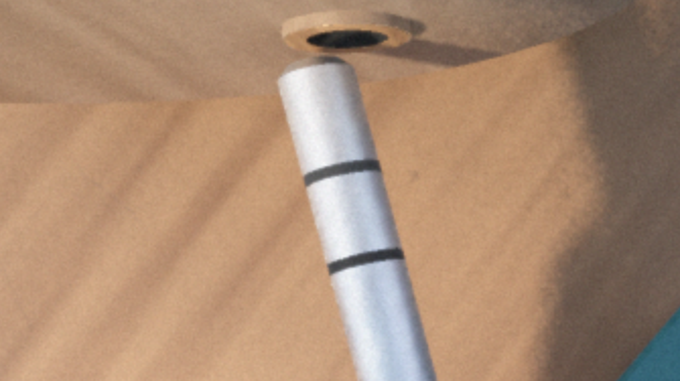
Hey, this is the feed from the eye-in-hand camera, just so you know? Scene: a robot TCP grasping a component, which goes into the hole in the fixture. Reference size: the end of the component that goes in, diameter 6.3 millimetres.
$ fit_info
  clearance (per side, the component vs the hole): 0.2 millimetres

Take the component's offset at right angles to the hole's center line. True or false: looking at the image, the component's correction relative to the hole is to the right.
True
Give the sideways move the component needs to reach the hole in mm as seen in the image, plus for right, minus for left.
+3.0 mm
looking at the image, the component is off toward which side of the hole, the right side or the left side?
the left side
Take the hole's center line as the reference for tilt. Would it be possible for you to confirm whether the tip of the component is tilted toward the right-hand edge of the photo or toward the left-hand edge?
It is tilted toward the left-hand edge.
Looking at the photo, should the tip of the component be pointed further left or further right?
It should be pointed further right.
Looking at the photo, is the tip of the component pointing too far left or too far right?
It's pointing too far left.
